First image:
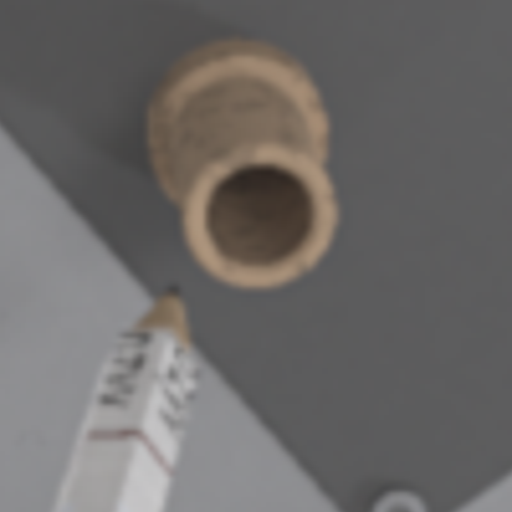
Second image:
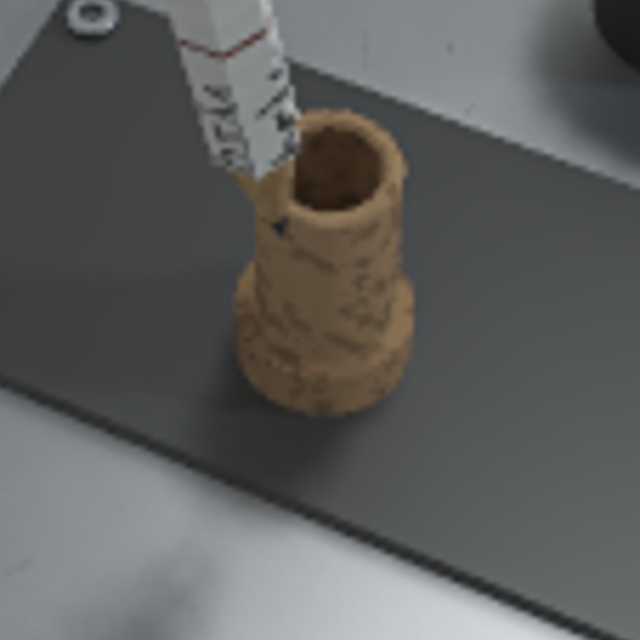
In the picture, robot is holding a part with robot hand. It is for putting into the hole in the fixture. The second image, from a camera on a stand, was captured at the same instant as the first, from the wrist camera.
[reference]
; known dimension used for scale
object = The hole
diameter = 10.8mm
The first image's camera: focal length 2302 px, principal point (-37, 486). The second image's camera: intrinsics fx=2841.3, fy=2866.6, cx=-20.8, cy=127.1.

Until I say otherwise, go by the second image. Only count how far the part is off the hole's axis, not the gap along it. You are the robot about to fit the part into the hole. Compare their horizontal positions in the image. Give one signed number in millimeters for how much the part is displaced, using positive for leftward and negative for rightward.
+4.4 mm
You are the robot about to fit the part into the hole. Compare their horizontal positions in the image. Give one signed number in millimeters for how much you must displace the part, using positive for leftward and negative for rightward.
-4.4 mm
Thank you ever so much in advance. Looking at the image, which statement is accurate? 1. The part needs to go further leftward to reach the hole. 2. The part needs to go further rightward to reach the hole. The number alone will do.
2
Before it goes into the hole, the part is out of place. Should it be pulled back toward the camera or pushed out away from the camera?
Pushed out
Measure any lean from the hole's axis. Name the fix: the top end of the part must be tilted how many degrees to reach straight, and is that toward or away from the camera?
7 degrees away from the camera
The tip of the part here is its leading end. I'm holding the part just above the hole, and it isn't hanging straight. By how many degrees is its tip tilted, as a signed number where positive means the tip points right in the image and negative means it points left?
8°
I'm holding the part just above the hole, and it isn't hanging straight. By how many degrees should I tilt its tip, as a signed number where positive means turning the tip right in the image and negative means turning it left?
-8°
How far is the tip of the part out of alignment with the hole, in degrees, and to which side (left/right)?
8 degrees, right
